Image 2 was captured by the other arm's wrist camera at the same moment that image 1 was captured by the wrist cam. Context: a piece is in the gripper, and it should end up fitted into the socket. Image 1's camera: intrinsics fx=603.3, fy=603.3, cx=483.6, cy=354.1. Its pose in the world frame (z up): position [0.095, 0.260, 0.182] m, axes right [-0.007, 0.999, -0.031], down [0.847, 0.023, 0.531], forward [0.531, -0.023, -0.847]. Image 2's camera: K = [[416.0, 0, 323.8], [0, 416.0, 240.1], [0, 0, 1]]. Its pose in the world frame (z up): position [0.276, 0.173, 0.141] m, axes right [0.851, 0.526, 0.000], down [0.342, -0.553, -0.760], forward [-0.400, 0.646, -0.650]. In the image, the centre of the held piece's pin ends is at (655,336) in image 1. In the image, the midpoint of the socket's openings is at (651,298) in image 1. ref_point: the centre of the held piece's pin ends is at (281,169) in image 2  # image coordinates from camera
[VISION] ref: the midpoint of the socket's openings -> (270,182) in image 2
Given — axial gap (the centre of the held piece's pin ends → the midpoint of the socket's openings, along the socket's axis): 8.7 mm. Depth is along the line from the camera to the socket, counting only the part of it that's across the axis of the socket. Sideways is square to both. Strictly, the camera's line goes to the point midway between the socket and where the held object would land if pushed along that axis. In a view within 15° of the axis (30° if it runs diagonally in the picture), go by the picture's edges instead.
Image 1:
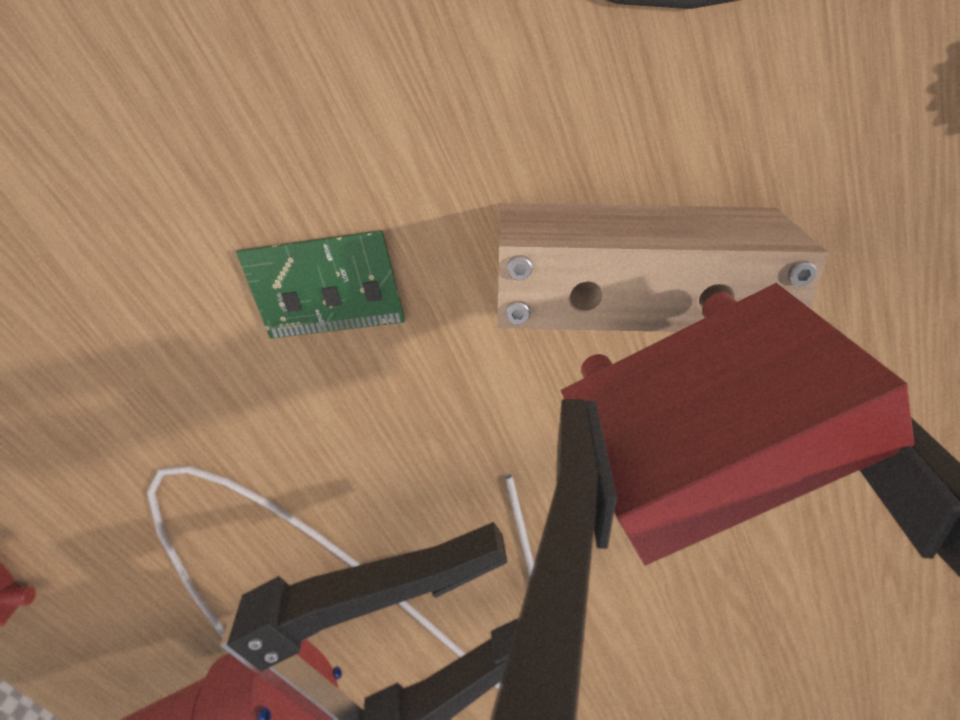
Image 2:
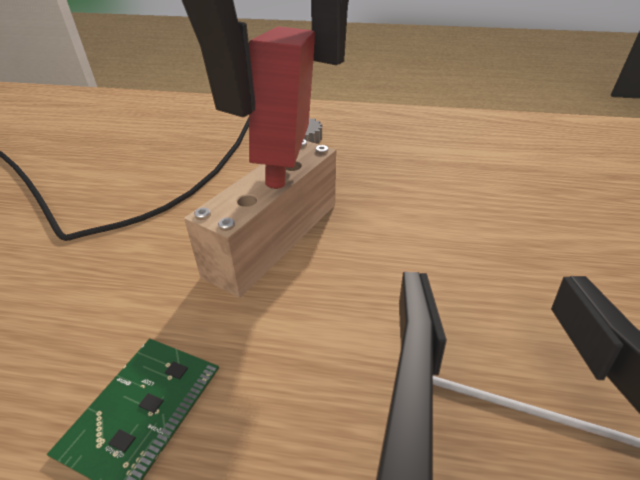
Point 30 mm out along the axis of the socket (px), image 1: (677,358)
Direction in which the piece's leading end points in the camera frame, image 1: [-0.15, -0.53, 0.84]
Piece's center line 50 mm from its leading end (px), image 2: (286,47)
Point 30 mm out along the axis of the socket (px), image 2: (264,121)
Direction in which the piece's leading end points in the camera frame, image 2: [-0.09, 0.85, 0.52]
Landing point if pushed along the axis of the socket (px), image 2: (282,185)
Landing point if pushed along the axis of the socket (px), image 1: (648,320)
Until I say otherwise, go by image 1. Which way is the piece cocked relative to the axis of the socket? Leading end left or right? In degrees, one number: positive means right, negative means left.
-9.1
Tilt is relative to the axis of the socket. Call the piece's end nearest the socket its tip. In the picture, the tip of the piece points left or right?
left
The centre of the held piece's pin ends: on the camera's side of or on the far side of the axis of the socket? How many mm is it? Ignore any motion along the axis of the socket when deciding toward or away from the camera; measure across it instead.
Far side, 6.0 mm
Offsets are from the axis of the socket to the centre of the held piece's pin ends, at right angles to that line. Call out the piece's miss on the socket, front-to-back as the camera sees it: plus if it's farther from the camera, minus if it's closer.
+6.0 mm
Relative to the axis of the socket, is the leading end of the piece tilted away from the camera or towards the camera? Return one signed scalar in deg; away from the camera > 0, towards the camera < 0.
-4.9
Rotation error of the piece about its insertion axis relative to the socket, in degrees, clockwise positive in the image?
-27.4
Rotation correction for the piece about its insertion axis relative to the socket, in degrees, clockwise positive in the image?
+27.4
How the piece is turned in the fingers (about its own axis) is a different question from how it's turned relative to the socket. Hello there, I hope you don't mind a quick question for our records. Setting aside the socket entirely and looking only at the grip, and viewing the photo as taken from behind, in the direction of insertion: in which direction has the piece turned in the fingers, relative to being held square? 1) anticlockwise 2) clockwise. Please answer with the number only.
1
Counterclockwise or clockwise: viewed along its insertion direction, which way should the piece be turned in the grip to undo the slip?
It should be turned clockwise in the grip.
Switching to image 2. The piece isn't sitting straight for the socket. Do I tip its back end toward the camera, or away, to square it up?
Toward
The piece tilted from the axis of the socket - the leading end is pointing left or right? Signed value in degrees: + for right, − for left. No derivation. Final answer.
-6.5
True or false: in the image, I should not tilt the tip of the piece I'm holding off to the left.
True
